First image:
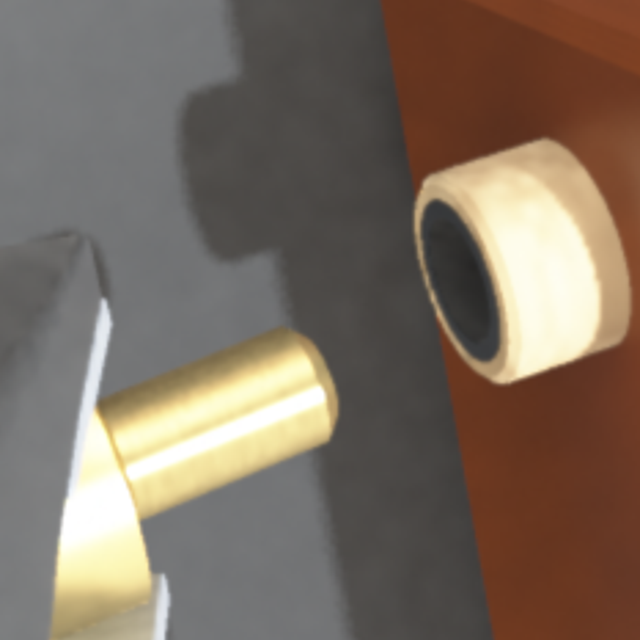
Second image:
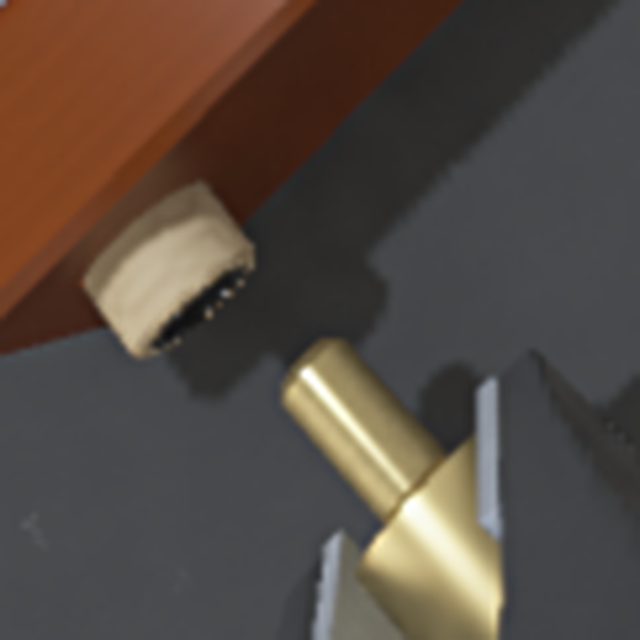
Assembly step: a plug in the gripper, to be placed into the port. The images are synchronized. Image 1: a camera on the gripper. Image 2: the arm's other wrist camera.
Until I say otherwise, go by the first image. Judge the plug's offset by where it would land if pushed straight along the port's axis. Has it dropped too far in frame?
Yes
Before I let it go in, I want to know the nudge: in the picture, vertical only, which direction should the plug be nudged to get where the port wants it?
Up
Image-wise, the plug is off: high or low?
Low
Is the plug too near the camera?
No
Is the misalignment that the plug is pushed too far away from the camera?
Yes
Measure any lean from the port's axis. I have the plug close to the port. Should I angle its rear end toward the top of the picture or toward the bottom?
Top
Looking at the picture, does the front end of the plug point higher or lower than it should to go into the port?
higher
